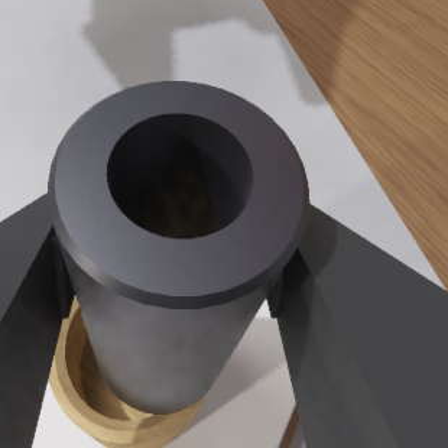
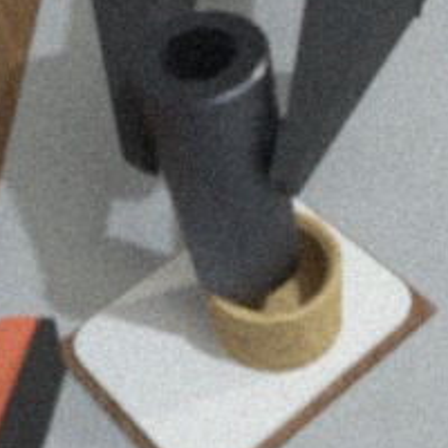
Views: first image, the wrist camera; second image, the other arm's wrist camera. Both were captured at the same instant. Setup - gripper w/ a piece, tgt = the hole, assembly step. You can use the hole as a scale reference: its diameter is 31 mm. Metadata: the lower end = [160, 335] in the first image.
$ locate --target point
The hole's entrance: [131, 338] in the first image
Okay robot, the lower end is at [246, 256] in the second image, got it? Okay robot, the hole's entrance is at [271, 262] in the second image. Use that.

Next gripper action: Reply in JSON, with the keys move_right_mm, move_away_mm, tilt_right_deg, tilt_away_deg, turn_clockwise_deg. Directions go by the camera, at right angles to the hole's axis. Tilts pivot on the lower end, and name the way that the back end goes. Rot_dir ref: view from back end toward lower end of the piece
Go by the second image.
{"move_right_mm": 6.4, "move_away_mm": -2.3, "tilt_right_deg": 3, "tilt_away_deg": -1, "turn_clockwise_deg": 0}
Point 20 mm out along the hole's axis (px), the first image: [124, 311]
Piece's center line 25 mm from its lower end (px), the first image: [165, 299]
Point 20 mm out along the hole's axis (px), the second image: [265, 215]
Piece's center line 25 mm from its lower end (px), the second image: [232, 195]
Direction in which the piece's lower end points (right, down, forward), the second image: [0.13, 0.55, 0.83]
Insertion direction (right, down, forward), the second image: [0.08, 0.54, 0.84]
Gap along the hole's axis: 1.2 mm
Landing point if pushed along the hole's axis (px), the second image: [247, 258]
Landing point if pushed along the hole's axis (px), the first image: [160, 337]
